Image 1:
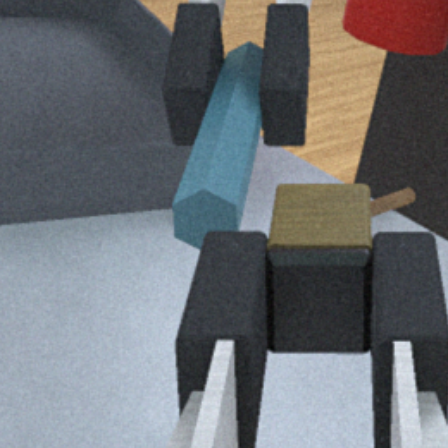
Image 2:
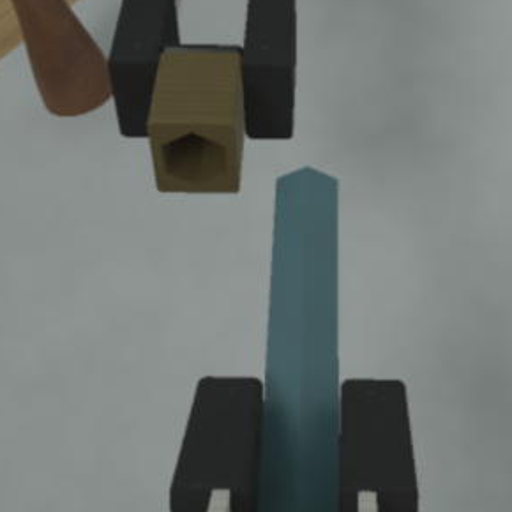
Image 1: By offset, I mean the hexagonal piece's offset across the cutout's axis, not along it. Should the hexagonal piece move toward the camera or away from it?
toward

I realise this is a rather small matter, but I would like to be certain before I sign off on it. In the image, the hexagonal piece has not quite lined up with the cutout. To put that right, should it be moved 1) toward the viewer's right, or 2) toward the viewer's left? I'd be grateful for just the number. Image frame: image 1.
1
